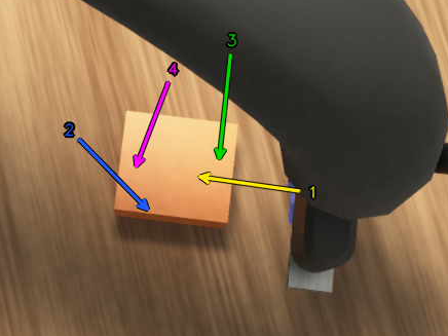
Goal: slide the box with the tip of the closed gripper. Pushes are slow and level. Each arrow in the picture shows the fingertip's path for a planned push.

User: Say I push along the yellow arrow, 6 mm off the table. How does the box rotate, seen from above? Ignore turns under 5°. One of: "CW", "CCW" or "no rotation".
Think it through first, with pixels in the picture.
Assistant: The push goes from (298, 191) to (200, 177).
In the picture, it goes mostly left.
The center of mass is at (175, 170).
The push's line passes through the center of mass.
Pushing left, through the center of mass, slides it with almost no turn.
Answer: no rotation
